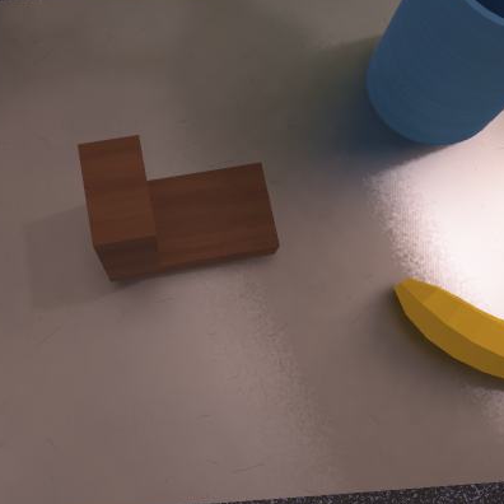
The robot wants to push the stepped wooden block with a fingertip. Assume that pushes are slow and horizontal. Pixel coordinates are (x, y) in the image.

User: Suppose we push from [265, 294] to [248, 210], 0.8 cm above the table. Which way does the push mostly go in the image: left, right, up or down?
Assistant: up

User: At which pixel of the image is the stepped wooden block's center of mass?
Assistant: [155, 216]

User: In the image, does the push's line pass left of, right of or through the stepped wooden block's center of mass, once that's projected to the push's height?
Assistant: Right of it

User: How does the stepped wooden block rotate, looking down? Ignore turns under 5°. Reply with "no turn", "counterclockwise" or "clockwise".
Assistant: counterclockwise
